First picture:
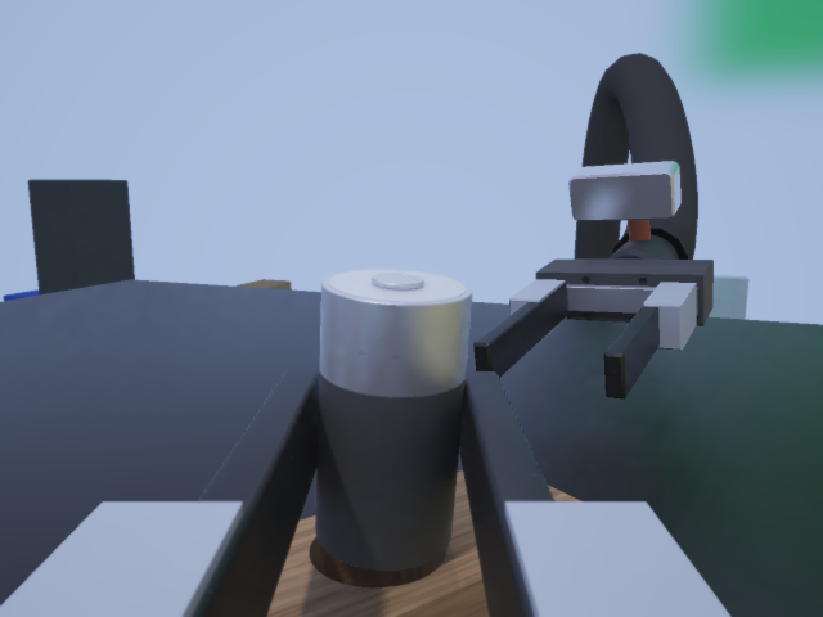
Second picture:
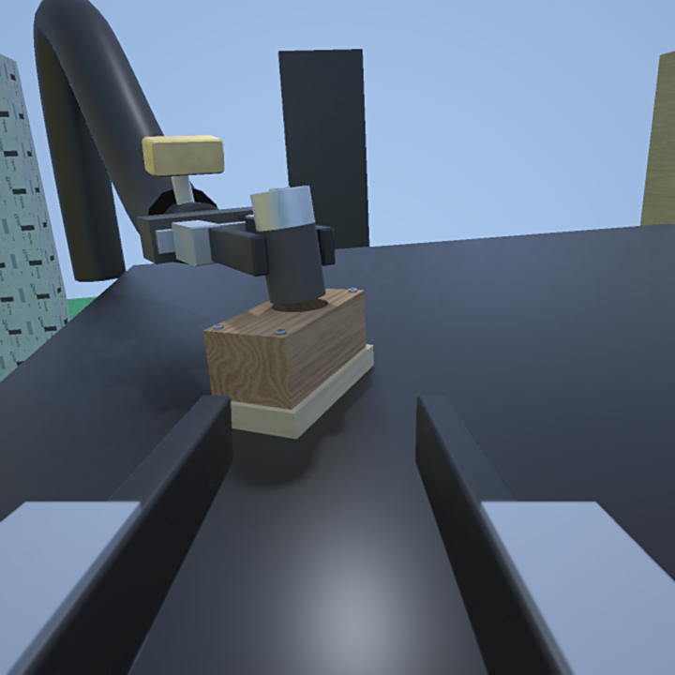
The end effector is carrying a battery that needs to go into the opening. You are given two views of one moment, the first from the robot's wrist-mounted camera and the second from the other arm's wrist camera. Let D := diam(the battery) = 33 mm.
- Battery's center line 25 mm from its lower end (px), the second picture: x=290, y=255
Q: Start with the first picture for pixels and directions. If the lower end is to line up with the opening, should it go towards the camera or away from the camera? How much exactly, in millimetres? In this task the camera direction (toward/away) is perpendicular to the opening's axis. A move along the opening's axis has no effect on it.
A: 1 mm towards
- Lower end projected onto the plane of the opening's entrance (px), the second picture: x=298, y=305
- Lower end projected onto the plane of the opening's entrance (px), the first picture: x=383, y=545
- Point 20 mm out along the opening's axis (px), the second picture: x=297, y=271
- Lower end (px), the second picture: x=298, y=297
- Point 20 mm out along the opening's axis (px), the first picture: x=377, y=469
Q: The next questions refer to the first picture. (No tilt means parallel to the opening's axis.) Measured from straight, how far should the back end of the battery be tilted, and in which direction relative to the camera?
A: 5°, away from the camera
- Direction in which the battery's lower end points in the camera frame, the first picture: [-0.06, 0.96, 0.26]
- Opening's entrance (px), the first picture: x=378, y=547
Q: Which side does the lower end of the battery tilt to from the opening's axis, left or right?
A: Left
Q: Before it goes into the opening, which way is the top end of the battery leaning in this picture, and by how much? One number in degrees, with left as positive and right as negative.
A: -3°
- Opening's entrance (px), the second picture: x=300, y=304
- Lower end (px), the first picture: x=383, y=528
